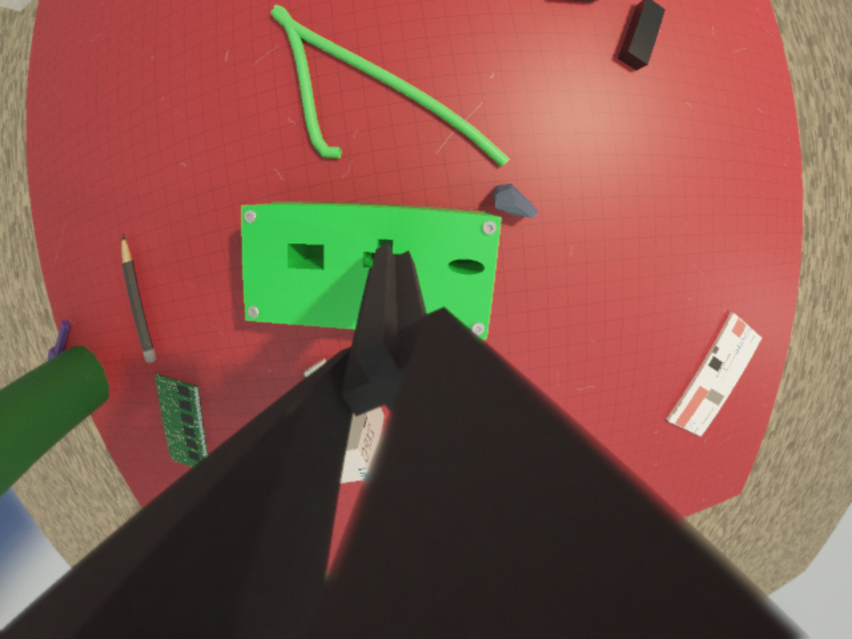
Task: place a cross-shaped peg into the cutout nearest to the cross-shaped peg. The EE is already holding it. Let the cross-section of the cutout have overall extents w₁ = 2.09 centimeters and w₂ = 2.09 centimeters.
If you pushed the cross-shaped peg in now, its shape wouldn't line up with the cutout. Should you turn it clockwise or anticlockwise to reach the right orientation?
Turn it clockwise.
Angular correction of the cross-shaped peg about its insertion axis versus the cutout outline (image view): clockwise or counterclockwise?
clockwise
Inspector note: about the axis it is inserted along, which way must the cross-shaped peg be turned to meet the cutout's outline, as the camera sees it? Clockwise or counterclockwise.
clockwise
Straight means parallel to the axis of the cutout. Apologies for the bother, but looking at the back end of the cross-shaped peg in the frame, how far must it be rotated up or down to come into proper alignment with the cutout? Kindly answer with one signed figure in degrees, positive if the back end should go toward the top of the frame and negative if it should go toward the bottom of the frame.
+4°
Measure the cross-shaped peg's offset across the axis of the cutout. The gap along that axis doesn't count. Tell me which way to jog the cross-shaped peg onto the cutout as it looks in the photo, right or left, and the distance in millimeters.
Left, 5 millimeters
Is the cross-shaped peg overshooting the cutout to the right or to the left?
right
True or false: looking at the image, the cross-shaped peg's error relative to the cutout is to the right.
True
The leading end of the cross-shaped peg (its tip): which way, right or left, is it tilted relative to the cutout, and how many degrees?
Left, 5°
